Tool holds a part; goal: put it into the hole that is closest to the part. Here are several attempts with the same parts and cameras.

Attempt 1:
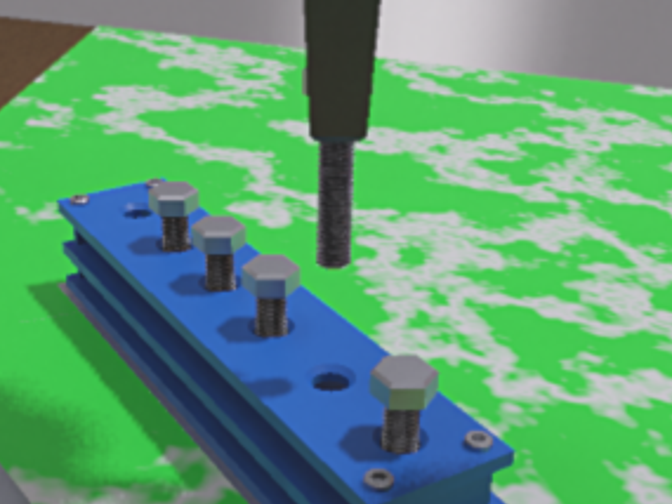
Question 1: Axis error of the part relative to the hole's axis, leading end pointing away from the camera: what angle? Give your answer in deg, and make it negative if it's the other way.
0.0
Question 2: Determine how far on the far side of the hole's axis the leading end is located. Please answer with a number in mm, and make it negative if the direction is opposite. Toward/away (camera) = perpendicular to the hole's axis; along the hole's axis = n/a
0.0

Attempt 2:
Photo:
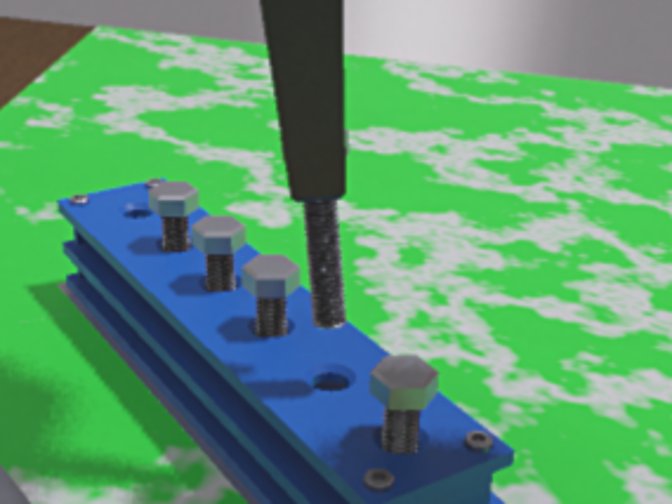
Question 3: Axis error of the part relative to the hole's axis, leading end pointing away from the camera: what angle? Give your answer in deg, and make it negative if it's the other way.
-5.6
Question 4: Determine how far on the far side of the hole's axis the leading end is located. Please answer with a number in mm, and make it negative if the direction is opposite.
-2.8

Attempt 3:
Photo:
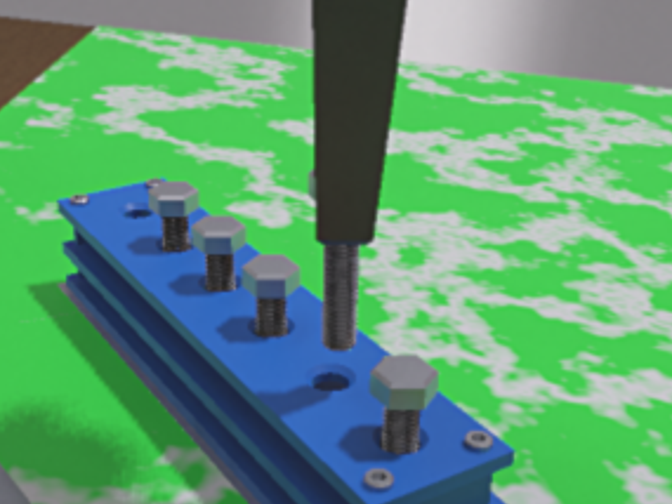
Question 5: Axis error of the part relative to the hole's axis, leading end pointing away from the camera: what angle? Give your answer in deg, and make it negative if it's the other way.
7.9
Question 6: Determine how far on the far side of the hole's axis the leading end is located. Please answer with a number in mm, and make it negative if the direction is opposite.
-4.7

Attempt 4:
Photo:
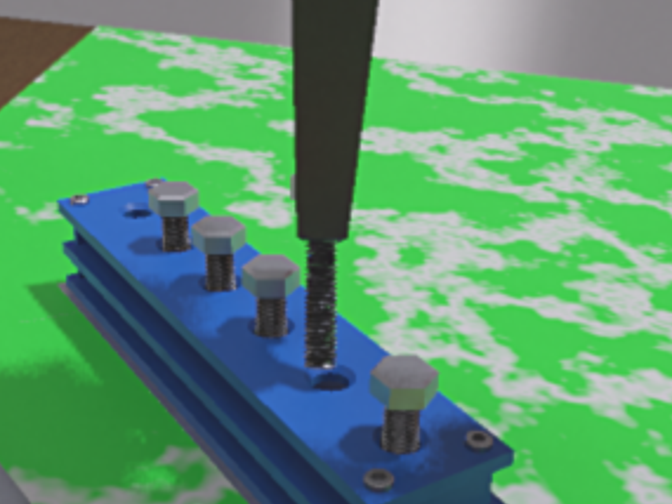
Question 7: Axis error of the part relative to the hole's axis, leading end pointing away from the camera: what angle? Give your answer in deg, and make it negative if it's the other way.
-21.4
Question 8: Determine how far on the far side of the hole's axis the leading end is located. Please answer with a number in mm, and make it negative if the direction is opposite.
-2.3

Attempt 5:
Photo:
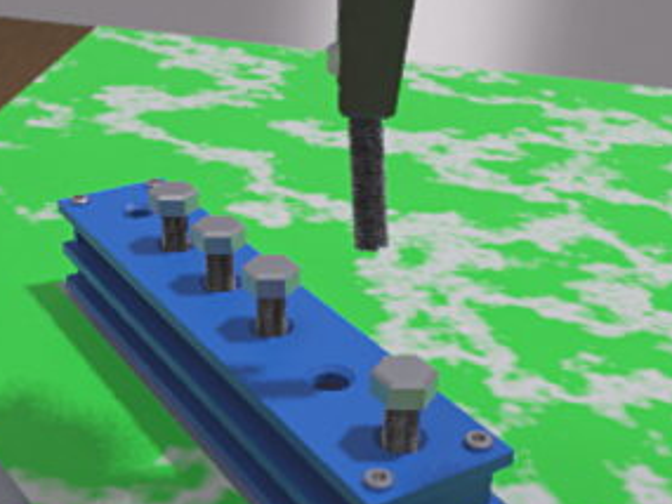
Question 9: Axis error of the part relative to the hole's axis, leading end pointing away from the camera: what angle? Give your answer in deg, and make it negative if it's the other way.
-4.7

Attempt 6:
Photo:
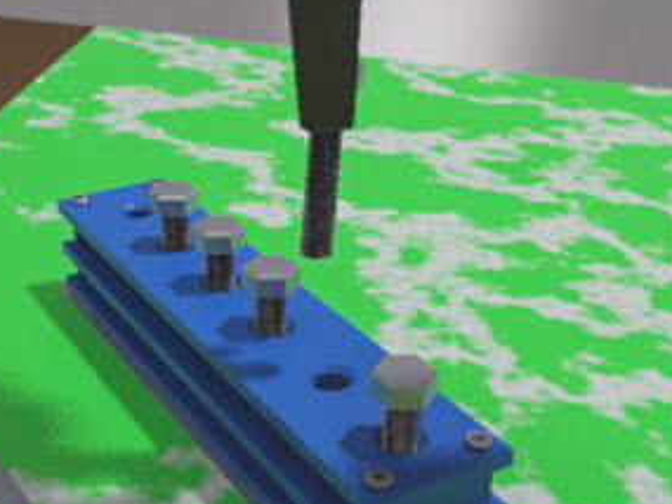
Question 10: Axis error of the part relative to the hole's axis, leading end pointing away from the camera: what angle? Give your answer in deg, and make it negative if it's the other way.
-6.7
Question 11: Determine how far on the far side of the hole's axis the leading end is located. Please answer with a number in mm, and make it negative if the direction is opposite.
6.2

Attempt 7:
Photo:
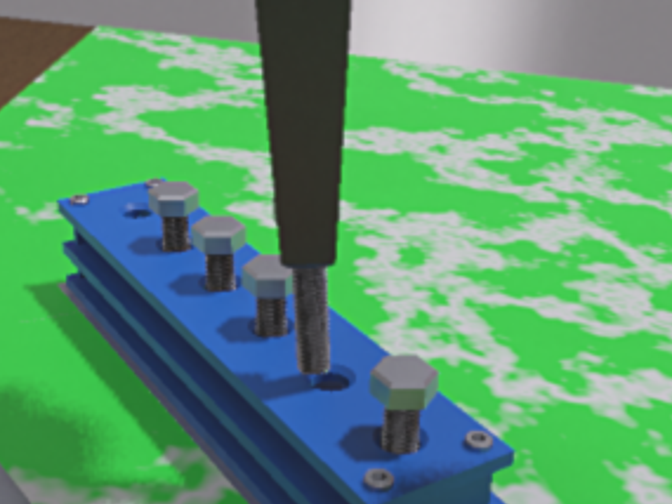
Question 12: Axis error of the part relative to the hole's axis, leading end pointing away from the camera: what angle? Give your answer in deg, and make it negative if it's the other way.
3.1
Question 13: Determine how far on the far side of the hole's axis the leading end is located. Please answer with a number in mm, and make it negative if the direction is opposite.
-1.7

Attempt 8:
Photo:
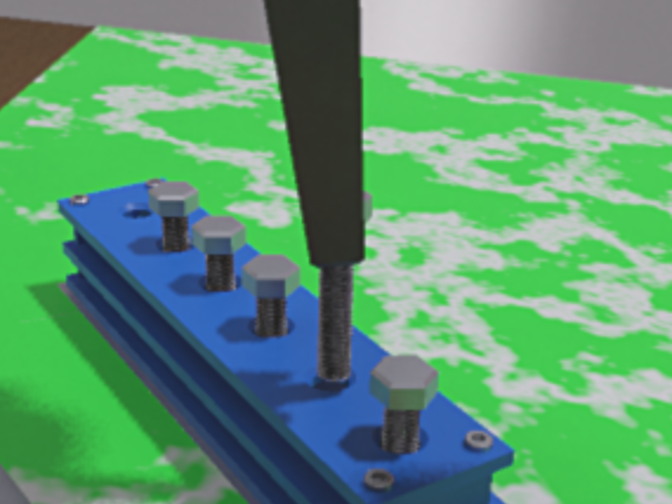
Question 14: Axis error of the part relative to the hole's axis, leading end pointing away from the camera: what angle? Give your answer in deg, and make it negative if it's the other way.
-2.2
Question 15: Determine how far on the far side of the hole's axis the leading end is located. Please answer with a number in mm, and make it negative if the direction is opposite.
-4.5
